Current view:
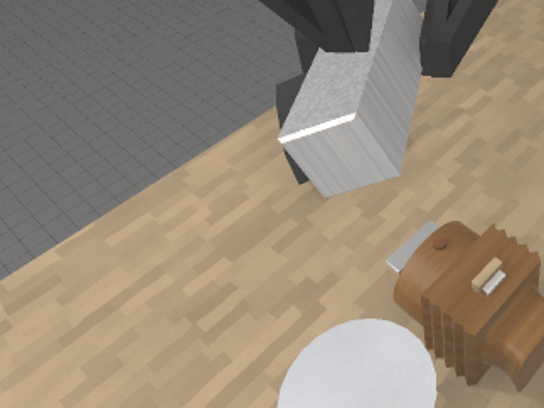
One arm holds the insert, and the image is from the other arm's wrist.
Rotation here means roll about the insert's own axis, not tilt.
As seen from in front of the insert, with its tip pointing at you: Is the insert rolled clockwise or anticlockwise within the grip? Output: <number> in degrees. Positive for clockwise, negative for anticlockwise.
-24
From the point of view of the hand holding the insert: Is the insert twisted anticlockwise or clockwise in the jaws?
clockwise
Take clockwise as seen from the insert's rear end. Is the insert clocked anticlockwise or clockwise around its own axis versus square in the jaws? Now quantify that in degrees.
clockwise, 24 deg
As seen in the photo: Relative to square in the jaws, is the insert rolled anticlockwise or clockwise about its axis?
anticlockwise
